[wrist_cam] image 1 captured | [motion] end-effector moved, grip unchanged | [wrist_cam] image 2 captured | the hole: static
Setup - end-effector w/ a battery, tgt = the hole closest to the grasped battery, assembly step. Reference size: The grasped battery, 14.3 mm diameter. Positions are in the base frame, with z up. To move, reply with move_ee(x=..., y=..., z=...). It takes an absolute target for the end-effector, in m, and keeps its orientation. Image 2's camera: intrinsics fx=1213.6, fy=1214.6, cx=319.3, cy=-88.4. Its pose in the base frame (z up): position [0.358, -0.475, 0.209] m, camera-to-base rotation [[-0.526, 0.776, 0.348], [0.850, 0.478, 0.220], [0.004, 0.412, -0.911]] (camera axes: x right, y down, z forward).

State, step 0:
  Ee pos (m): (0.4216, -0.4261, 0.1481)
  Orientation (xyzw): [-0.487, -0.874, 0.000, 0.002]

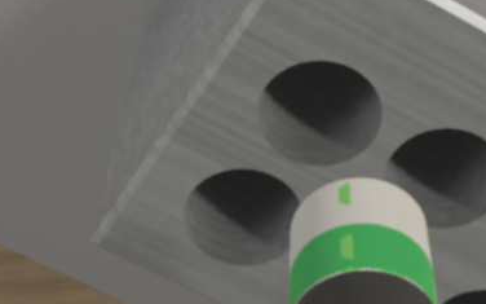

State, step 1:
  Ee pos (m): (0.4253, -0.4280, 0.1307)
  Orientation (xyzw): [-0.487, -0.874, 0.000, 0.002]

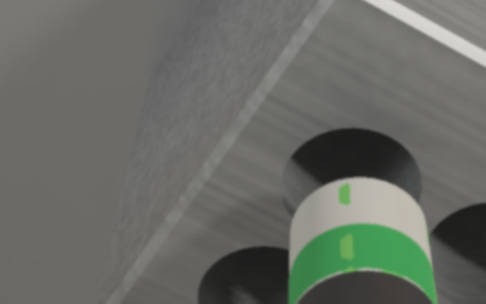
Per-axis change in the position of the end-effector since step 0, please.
(0.0037, -0.0019, -0.0174)
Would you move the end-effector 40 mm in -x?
move_ee(x=0.3853, y=-0.4280, z=0.1307)
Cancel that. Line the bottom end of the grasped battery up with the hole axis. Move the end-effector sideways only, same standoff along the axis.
move_ee(x=0.4257, y=-0.4284, z=0.1307)
